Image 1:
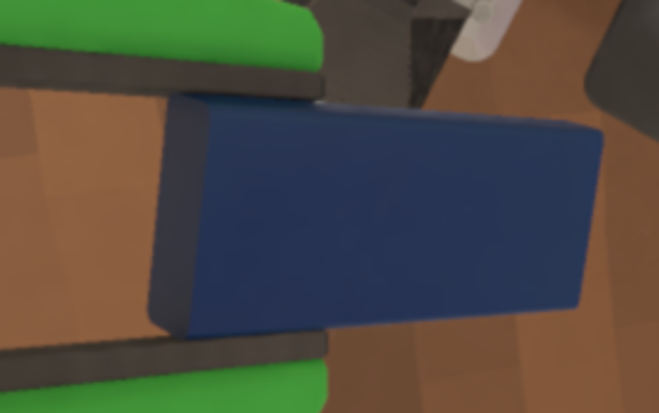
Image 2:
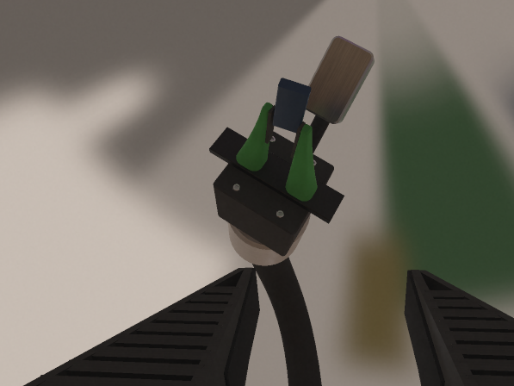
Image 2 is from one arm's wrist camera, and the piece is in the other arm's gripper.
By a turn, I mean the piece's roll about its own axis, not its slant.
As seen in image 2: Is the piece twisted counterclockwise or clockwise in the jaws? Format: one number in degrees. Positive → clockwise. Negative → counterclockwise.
-13
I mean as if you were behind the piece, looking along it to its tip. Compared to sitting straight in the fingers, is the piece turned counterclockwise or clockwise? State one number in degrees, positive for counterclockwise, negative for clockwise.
-13
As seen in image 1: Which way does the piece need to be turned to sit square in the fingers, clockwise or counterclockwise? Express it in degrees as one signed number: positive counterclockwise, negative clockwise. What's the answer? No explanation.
13
